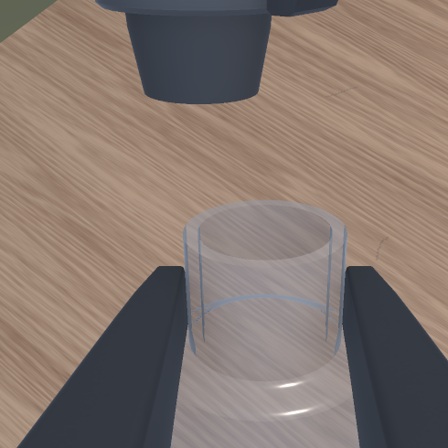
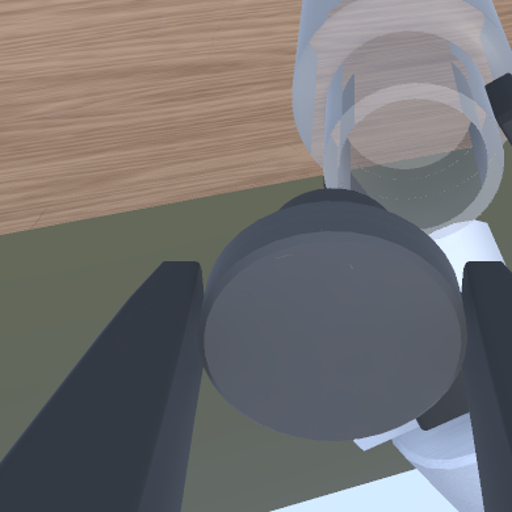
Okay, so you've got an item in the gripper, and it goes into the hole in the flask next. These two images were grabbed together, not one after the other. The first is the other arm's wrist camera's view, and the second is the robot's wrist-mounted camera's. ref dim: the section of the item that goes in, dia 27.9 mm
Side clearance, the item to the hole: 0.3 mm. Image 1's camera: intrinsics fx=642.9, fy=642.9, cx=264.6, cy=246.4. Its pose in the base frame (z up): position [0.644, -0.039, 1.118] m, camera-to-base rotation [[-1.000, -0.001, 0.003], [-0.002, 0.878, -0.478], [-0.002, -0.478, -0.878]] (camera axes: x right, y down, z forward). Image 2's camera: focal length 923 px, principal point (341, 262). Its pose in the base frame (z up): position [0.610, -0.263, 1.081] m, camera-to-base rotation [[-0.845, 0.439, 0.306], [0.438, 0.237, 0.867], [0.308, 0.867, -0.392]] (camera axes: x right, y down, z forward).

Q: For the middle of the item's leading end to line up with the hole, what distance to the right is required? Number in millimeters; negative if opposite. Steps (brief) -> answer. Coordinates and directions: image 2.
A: Leading end at (332, 248), hole at (413, 167)
Gap along the axis ≈ 27.7 mm
Pushed straight in, it lands at (334, 168)
Its miss has a component of 78.8 px to the left
Scale that way ≈ 5.2 px/mm
Offset = 78.8 / 5.2 = 15.2 mm
Final answer: 15.2
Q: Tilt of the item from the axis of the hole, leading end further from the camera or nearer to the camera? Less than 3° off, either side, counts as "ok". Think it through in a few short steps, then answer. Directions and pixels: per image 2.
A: Leading end at (332, 248)
20 mm back along its center line: (332, 321)
If it were straight, that would be at (330, 321)
The difference has a component of 0.0 px further from the camera
At about 5.27 px/mm, that's 0.0 / 5.27 = 0.0 mm
Its tail end leans asin(0.0 / 20) = 0° that way
Final answer: ok
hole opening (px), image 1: (265, 229)
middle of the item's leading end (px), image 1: (201, 90)
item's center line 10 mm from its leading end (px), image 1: (200, 39)
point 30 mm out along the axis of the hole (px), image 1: (265, 87)
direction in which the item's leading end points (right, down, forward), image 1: [-0.01, 0.90, 0.44]
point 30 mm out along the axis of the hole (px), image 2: (424, 254)
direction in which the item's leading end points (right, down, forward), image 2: [-0.01, -0.56, 0.83]
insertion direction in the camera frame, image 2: [0.01, -0.57, 0.82]
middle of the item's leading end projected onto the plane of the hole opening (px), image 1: (207, 215)
